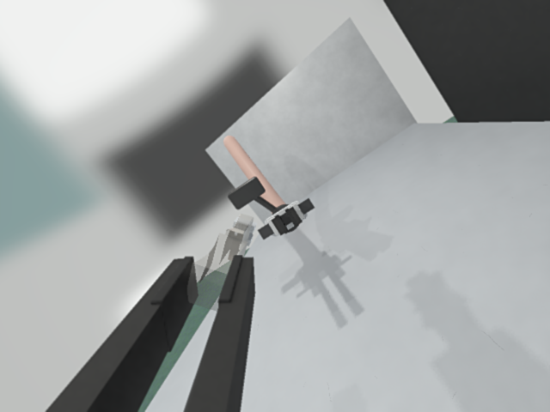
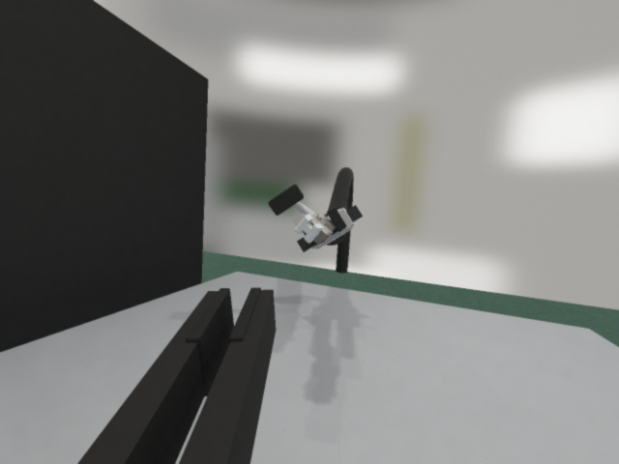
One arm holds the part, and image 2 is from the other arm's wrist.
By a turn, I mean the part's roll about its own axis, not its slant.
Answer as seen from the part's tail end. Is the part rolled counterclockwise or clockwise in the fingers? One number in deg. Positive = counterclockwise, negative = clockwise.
-18
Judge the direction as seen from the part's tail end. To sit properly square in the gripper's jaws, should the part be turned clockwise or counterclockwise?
Counterclockwise
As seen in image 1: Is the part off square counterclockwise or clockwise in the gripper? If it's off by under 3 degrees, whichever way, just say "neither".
Clockwise
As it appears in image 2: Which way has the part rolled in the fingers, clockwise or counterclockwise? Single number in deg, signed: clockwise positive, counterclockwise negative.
-18
